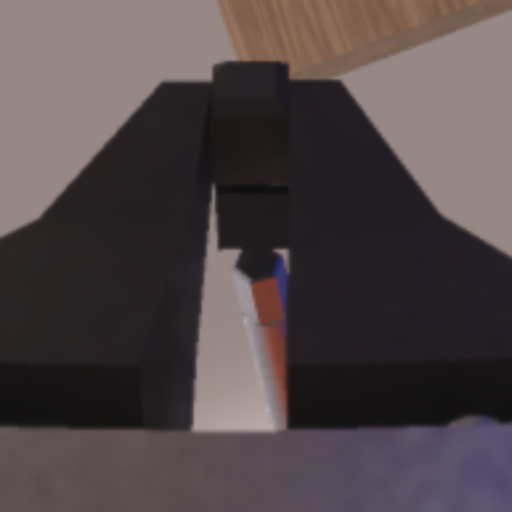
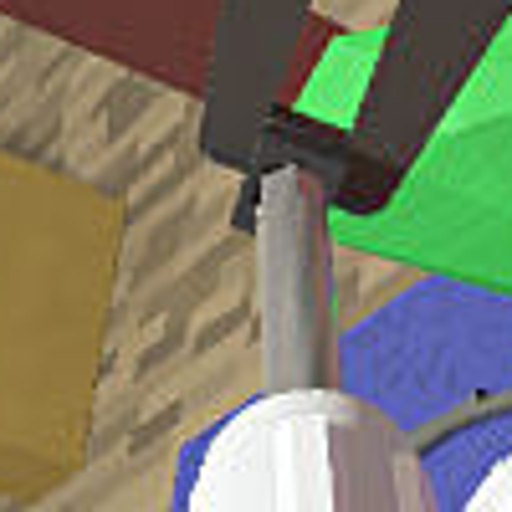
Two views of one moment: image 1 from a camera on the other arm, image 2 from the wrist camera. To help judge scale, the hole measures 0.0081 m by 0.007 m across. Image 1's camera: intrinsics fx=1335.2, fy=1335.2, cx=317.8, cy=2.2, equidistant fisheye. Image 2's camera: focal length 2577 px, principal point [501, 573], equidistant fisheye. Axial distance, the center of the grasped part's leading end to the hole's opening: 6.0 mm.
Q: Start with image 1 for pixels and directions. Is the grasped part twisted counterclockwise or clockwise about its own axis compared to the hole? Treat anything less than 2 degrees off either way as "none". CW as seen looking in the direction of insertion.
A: Counterclockwise
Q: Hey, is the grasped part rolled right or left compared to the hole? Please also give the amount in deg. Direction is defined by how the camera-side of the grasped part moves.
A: 17 degrees left
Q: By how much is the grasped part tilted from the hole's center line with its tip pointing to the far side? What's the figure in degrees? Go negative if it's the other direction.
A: -6
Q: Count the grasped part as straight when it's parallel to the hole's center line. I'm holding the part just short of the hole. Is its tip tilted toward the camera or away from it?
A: Toward the camera.
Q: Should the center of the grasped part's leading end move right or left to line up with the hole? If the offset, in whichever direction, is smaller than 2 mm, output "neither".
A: neither
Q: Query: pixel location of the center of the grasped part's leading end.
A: [257, 261]
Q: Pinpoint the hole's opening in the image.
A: [255, 221]
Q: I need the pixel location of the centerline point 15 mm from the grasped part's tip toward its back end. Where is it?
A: [271, 325]
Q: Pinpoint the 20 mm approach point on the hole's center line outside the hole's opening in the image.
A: [260, 322]
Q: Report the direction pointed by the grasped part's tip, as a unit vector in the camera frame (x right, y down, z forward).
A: [-0.11, -0.76, -0.64]
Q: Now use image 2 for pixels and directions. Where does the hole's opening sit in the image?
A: [287, 195]
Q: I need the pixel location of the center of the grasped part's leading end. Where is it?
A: [290, 194]
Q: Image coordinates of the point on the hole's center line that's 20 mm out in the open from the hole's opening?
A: [280, 235]
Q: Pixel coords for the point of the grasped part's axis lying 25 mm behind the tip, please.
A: [296, 281]
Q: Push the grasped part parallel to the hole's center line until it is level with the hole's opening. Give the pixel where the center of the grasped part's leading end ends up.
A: [292, 183]
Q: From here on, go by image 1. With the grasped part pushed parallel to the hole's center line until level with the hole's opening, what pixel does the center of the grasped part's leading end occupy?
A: [255, 229]
